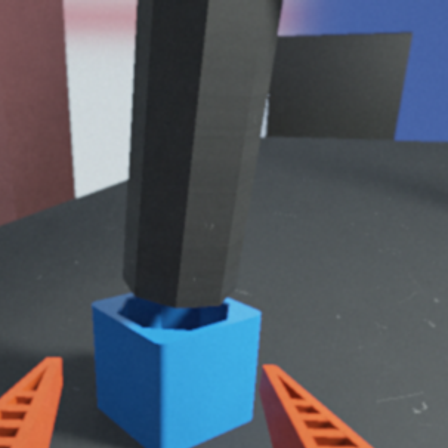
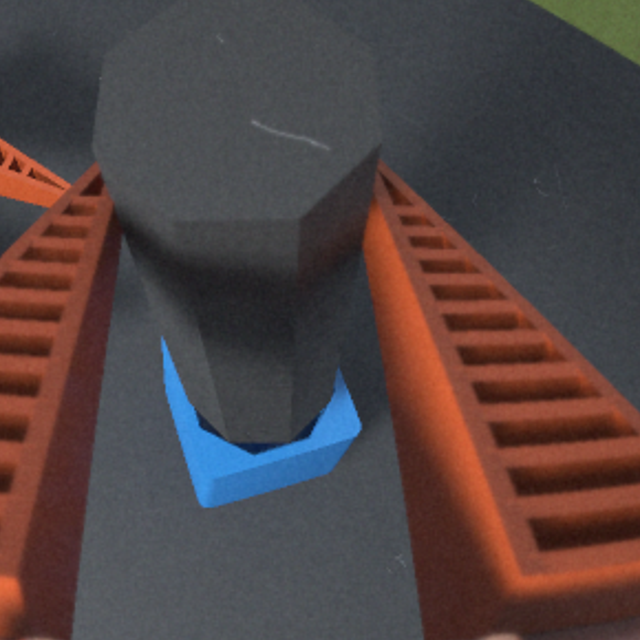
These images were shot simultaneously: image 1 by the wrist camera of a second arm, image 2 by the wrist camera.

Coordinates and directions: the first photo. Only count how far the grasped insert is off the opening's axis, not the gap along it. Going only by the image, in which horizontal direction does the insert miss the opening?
Rightward
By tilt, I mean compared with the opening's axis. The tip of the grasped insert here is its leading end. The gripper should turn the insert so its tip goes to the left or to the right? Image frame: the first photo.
So the tip goes to the right.
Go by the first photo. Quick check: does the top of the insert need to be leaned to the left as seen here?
Yes.
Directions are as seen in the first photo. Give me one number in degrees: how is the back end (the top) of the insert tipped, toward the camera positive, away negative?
+5°
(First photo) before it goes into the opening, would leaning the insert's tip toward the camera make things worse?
no
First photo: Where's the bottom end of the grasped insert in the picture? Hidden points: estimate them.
(178, 283)
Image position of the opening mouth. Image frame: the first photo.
(174, 308)
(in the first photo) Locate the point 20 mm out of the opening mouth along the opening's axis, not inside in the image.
(175, 256)
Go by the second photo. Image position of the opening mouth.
(260, 382)
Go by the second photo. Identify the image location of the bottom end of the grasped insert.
(259, 375)
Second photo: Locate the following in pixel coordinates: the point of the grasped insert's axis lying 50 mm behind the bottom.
(253, 308)
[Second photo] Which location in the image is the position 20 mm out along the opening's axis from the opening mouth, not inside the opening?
(266, 357)
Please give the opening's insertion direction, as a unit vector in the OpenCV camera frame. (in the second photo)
[-0.06, 0.60, 0.79]
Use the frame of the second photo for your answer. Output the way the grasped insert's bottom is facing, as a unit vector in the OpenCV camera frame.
[0.04, 0.56, 0.83]
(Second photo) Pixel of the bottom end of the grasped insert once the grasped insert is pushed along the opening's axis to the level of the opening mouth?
(256, 386)
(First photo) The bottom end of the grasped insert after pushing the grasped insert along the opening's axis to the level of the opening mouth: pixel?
(178, 308)
